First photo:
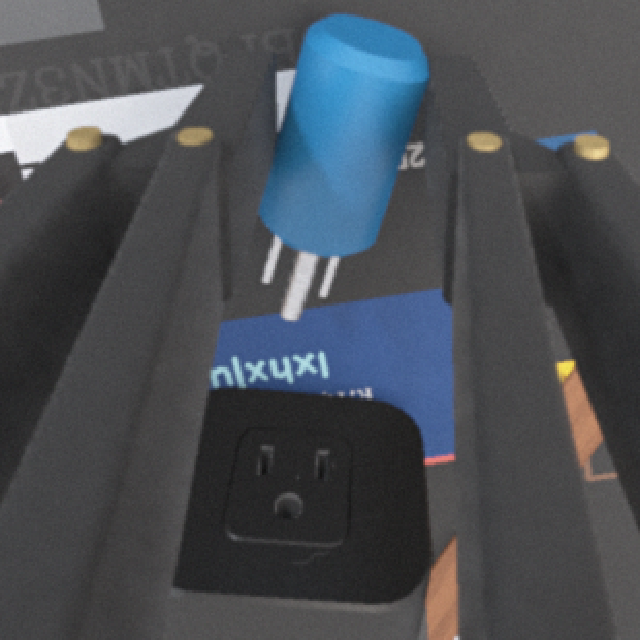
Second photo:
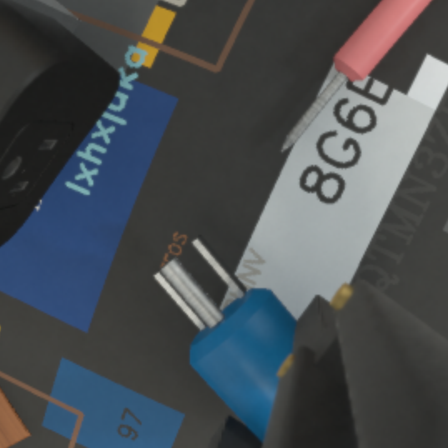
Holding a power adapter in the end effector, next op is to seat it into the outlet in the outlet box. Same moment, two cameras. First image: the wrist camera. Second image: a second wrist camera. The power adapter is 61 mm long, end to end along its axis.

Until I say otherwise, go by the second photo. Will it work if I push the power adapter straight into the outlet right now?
Not yet. Swing the power adapter's tail end 9° up in the image and 3° toward the camera, pivoting on its tip. Shift the power adapter 6.8 mm down in the image and 6.7 mm toward the camera. Then slide it straight in.
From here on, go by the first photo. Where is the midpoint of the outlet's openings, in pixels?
[291, 482]
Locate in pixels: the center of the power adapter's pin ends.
[292, 296]
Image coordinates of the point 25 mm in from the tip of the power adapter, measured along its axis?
[324, 195]
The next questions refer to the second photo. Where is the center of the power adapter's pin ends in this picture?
[172, 257]
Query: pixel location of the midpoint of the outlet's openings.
[23, 166]
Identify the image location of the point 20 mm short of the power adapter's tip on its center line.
[226, 321]
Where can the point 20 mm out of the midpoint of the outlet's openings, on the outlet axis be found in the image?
[84, 220]
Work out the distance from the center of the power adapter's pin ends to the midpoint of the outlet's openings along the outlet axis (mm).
40.7
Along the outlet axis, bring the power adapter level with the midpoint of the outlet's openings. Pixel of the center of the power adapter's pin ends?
[49, 150]
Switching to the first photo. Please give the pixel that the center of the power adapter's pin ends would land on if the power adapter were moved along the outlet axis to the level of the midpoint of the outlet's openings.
[275, 448]
